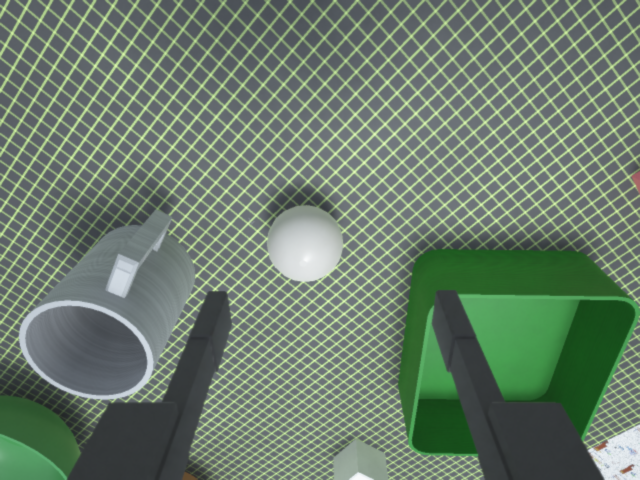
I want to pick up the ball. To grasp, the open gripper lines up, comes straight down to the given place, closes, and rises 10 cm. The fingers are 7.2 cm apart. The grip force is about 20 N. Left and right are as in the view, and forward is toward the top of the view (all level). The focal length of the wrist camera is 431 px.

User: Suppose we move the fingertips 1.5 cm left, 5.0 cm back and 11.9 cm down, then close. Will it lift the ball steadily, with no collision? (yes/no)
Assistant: no

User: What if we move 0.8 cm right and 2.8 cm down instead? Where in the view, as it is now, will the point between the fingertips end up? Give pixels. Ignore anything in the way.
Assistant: (349, 266)

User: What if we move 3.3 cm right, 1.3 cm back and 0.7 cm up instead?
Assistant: (423, 351)

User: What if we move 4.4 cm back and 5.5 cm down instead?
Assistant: (329, 310)

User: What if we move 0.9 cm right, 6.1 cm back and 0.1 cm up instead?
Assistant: (351, 426)

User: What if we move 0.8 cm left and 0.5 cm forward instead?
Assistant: (309, 295)

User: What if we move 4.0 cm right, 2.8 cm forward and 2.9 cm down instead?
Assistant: (436, 203)

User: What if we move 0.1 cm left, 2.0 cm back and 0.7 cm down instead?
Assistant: (328, 336)

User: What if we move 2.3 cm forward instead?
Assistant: (332, 252)
